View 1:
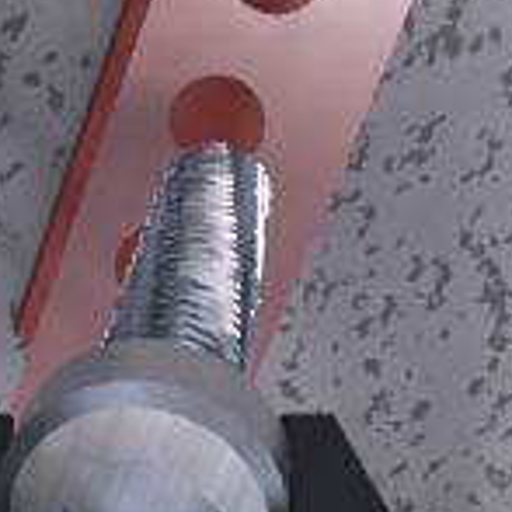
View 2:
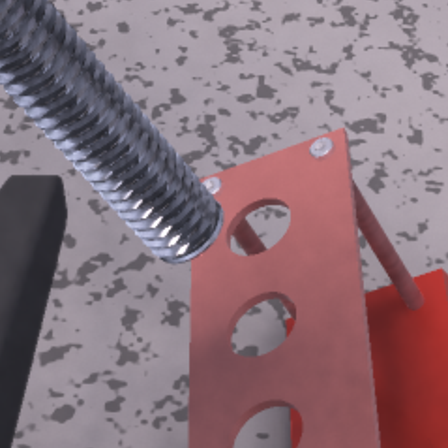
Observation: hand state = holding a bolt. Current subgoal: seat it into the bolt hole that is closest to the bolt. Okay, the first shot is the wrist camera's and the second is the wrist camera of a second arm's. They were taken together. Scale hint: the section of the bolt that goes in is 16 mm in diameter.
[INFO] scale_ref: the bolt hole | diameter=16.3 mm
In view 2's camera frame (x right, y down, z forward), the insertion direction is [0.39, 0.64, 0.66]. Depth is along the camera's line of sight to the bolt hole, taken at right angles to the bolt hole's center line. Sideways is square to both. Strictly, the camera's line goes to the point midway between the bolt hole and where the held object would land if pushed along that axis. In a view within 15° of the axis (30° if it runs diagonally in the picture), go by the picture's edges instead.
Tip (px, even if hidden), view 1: (215, 191)
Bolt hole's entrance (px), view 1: (216, 121)
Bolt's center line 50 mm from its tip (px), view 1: (186, 317)
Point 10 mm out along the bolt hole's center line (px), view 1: (216, 138)
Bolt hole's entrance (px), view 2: (261, 323)
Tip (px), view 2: (190, 232)
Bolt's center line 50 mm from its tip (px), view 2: (37, 56)
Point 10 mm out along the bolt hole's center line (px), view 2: (240, 296)
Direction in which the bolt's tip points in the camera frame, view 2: [0.45, 0.63, 0.64]
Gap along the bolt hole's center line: 33 mm
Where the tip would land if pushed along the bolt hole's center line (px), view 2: (263, 328)
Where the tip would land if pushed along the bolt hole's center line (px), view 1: (216, 131)

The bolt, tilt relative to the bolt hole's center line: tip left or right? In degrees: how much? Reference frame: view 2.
Right, 3°

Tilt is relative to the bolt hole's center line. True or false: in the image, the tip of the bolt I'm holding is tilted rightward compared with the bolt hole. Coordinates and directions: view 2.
True

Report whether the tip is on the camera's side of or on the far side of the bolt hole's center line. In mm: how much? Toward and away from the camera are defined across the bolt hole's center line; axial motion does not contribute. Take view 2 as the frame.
Camera's side, 2 mm

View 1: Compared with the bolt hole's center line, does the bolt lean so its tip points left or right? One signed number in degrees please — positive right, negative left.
3

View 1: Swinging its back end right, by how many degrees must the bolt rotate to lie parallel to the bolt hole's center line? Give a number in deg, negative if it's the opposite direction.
3

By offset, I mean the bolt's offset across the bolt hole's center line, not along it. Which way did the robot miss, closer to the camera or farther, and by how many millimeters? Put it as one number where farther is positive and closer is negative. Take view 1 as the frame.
+2 mm

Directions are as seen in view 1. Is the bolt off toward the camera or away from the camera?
away from the camera
